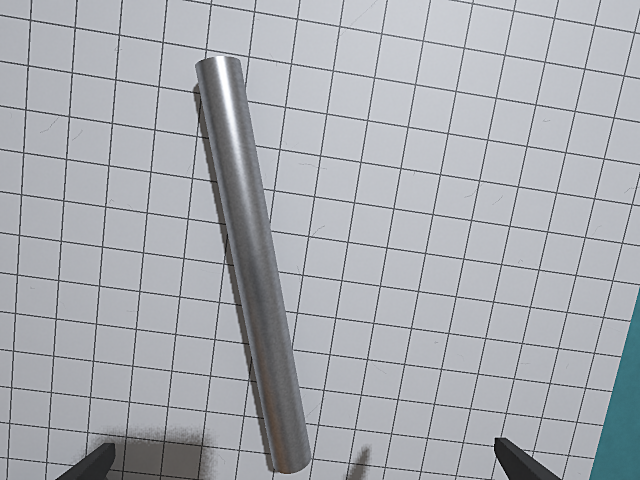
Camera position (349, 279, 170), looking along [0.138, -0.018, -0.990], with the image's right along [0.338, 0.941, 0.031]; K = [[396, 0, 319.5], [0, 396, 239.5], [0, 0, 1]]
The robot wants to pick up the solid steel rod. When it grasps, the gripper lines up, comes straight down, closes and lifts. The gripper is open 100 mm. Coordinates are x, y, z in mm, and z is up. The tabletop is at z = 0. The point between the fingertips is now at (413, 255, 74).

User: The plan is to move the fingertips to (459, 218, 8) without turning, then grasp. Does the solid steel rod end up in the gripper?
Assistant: No.

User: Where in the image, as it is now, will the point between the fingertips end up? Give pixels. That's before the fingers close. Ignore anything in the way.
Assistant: (263, 465)

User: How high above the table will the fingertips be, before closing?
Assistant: 8 mm

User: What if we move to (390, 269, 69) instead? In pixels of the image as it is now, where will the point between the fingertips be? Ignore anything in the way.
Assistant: (326, 345)

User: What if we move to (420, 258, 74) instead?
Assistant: (324, 466)
